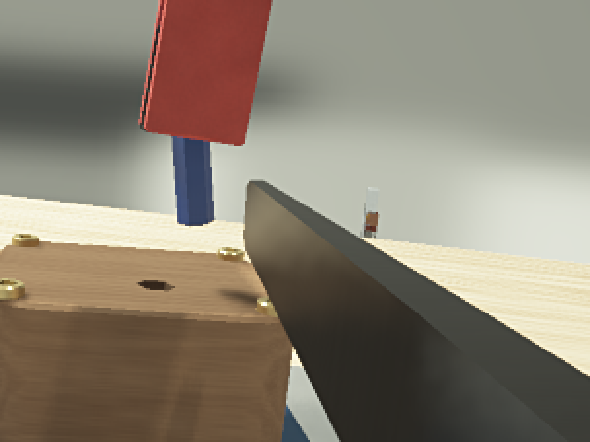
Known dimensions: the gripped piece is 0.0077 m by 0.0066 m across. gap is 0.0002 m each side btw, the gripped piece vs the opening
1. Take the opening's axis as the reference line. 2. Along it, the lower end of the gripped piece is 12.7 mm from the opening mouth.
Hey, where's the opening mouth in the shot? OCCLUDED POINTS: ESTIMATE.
(156, 285)
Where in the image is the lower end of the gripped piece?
(196, 222)
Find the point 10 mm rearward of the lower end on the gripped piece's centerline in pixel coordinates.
(193, 174)
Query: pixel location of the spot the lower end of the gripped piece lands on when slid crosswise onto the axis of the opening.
(162, 223)
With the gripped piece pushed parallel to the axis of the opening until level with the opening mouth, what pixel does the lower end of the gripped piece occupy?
(190, 282)
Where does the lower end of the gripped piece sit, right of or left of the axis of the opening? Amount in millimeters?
Right, 7 mm
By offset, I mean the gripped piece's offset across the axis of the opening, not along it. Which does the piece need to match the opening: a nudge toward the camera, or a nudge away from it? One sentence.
It needs a nudge toward the camera.
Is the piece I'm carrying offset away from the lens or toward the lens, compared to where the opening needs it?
It's offset away from the lens.
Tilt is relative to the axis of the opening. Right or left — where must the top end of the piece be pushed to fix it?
It must be pushed to the right.
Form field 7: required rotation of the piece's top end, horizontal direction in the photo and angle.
Right, 9°
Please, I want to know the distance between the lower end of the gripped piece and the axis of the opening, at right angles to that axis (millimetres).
8 mm
